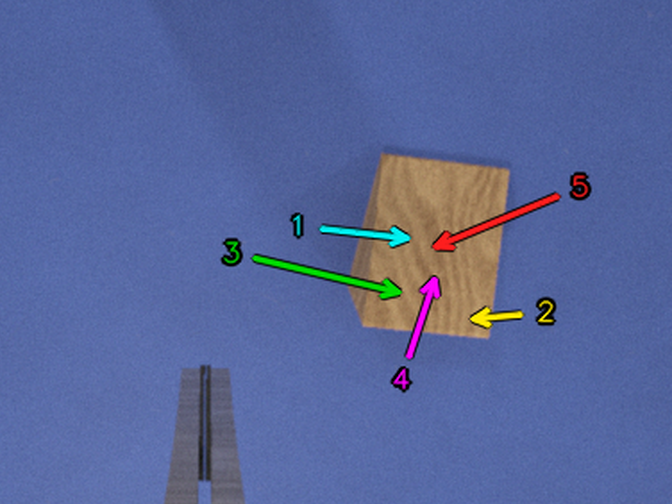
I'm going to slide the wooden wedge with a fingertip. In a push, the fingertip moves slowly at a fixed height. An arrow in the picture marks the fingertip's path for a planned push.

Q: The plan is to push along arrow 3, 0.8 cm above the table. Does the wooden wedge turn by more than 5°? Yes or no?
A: Yes
